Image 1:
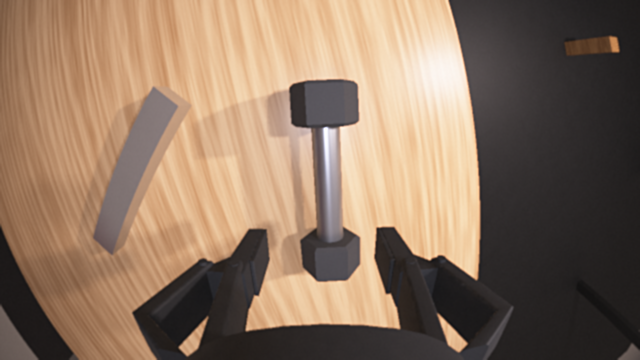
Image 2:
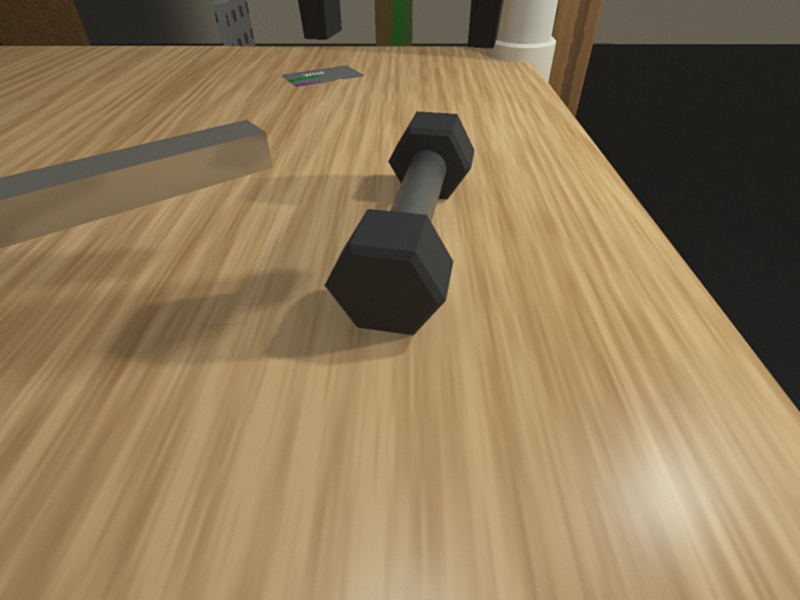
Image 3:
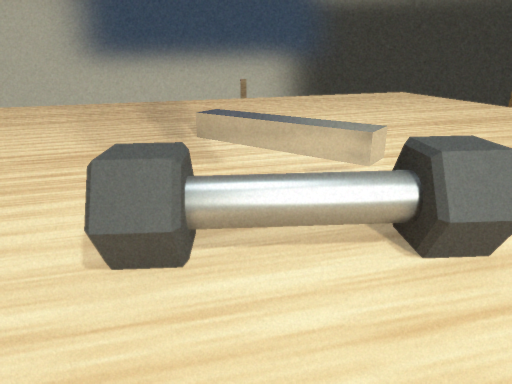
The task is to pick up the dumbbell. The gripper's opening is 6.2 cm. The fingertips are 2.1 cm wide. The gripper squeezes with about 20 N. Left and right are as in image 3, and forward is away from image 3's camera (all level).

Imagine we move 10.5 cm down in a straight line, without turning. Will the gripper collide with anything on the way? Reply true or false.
false
